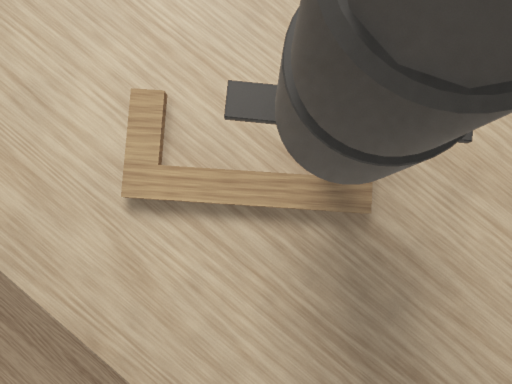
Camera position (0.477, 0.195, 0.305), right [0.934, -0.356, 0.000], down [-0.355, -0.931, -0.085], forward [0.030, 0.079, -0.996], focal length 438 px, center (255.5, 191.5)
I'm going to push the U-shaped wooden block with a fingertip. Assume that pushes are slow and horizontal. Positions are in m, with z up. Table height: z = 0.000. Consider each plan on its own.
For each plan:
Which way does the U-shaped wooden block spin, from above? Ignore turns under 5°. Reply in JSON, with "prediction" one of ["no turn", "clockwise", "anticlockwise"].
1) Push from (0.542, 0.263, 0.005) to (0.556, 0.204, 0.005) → {"prediction": "clockwise"}
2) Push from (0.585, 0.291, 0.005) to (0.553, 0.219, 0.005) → {"prediction": "clockwise"}
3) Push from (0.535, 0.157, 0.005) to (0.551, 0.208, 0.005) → {"prediction": "anticlockwise"}
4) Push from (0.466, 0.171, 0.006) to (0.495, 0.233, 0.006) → {"prediction": "anticlockwise"}
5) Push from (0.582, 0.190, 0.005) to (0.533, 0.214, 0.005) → {"prediction": "no turn"}
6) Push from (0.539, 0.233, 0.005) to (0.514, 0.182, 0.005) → {"prediction": "clockwise"}
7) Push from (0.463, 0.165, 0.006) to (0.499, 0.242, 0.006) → {"prediction": "anticlockwise"}
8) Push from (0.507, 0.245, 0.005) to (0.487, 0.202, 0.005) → {"prediction": "clockwise"}
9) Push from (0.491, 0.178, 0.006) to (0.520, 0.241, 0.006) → {"prediction": "anticlockwise"}
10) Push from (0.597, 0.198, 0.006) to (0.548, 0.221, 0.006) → {"prediction": "no turn"}
